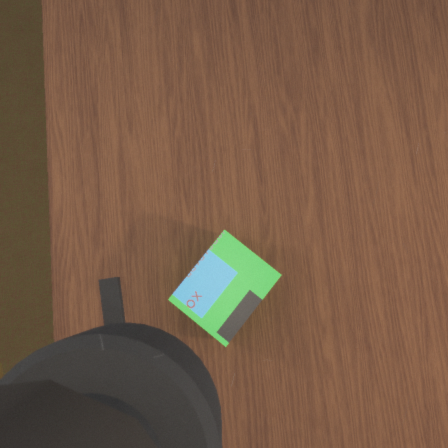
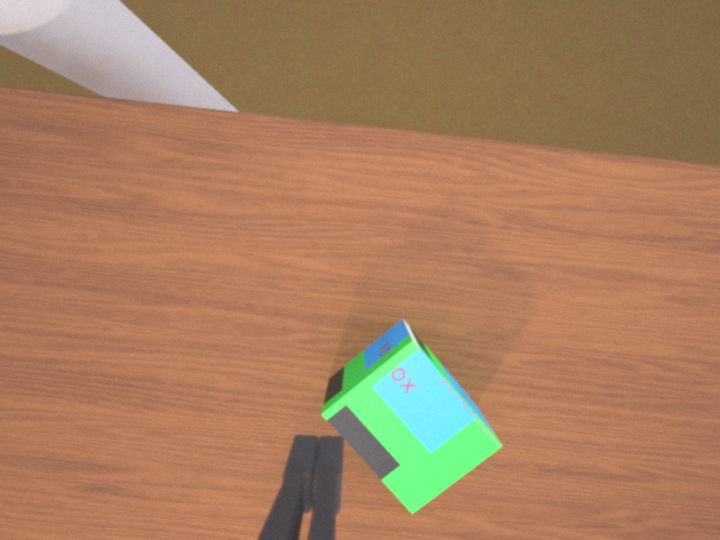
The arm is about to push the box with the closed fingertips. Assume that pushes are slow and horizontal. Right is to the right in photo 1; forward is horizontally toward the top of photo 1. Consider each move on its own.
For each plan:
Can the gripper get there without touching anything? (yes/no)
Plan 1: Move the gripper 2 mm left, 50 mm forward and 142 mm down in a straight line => no
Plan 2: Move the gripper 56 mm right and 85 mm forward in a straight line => yes
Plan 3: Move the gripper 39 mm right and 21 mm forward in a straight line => yes
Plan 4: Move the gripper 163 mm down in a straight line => no
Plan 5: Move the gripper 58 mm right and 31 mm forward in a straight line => yes
